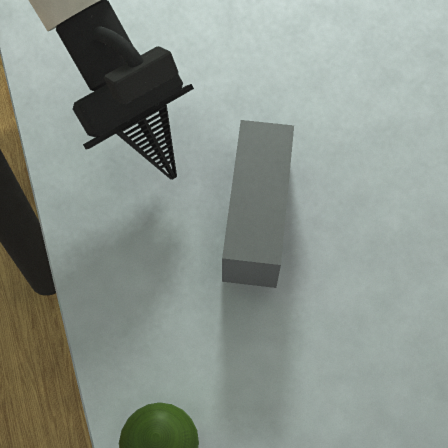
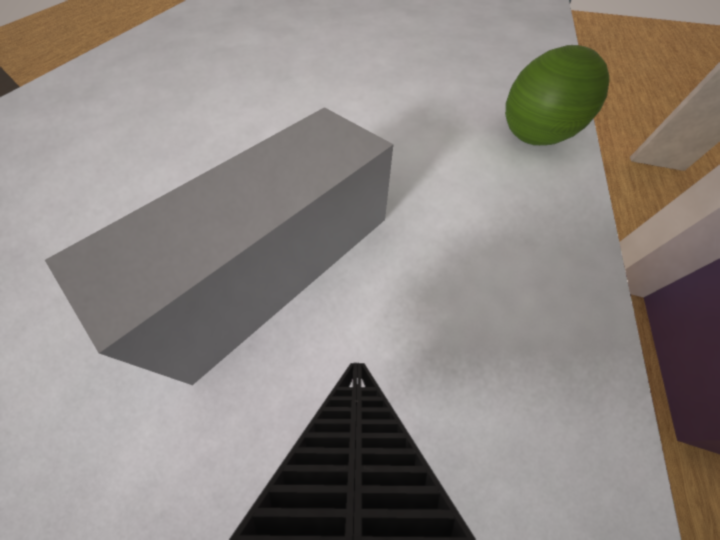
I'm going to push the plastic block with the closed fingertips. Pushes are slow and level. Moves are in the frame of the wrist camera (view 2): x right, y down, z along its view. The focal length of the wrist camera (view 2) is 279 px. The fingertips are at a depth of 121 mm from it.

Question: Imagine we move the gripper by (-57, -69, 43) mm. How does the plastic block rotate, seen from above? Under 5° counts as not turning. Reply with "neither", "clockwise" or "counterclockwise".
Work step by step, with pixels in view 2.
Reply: The push goes from (357, 369) to (260, 226).
In view 2, it goes mostly up.
The center of mass is at (264, 234).
The push's line passes through the center of mass.
Pushing up, through the center of mass, slides it with almost no turn.
Answer: neither

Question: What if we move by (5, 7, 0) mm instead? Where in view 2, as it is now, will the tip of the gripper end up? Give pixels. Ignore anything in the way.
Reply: (368, 386)

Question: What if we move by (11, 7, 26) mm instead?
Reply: (378, 365)

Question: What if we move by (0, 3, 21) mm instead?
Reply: (357, 360)

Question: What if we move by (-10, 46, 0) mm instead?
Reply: (335, 474)

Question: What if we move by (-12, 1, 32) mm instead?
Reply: (335, 350)
